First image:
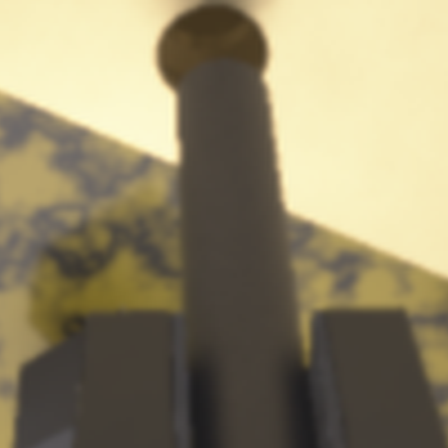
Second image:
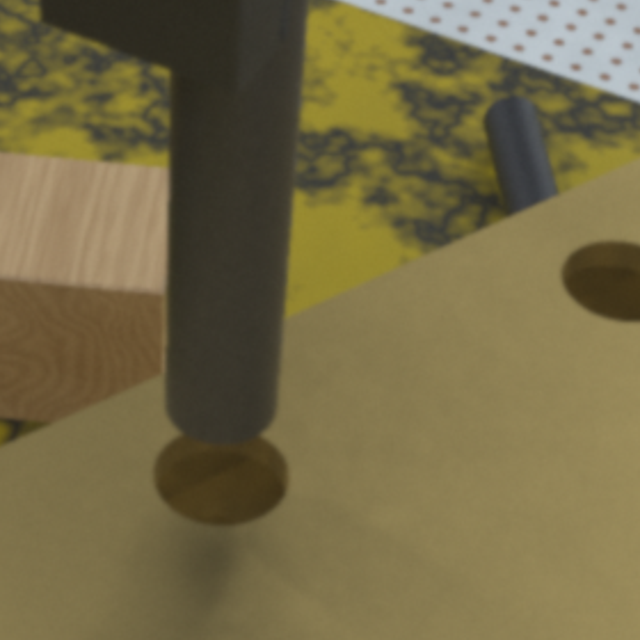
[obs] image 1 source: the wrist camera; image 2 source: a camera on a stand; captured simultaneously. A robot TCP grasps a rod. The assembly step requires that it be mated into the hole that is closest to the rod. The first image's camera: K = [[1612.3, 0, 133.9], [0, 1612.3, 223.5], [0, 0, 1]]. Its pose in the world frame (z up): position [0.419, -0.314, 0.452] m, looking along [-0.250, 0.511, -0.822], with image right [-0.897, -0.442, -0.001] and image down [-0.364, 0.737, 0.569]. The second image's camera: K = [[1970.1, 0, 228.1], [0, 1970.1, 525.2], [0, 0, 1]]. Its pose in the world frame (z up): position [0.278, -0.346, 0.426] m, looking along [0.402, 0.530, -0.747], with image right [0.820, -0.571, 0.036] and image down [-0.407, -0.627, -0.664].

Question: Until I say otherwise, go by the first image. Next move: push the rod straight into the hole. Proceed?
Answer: Yes. It's lined up and straight, so guide it straight in.
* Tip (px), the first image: (222, 101)
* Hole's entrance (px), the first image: (212, 55)
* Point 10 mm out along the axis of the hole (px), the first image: (215, 94)
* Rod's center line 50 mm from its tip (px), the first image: (245, 361)
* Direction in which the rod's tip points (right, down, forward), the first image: [0.00, -0.57, 0.82]
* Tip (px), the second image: (221, 403)
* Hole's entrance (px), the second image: (221, 474)
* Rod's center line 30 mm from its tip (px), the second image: (231, 175)
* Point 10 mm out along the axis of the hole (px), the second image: (224, 410)
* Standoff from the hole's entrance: 12 mm
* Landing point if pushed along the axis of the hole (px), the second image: (217, 479)
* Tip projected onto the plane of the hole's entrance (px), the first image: (218, 55)
